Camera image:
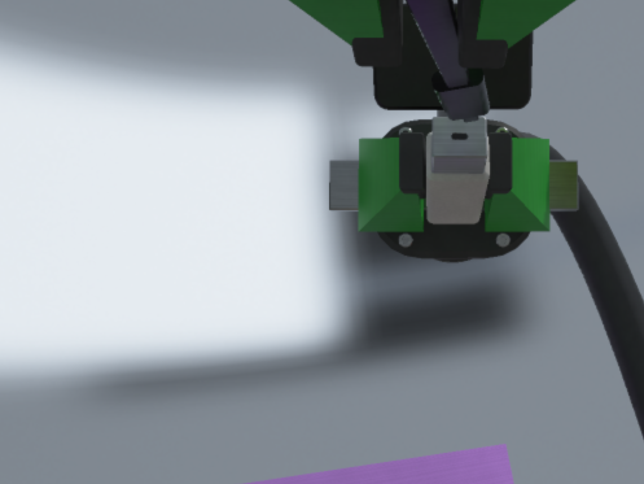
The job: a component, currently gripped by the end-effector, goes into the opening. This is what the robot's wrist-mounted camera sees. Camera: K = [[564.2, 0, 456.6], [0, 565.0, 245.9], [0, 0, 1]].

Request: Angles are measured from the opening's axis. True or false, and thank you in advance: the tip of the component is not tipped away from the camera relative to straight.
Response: False

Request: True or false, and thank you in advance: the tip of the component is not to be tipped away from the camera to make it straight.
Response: True

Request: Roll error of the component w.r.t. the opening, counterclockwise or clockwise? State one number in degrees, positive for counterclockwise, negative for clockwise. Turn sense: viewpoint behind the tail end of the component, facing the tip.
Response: +7

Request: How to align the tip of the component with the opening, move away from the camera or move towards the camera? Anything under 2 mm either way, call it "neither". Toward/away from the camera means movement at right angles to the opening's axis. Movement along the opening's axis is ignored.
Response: neither

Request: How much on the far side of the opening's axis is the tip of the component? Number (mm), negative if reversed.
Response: +0.5

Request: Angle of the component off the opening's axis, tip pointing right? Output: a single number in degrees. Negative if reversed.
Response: +7
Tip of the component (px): [471, 118]
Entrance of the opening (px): [459, 136]
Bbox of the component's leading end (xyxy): [463, 114, 479, 122]
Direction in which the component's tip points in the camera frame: [0.11, 0.04, 0.99]
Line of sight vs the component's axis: 16 deg
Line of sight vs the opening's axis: 29 deg
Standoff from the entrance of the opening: 7.6 mm
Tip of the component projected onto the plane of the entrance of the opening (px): [469, 135]
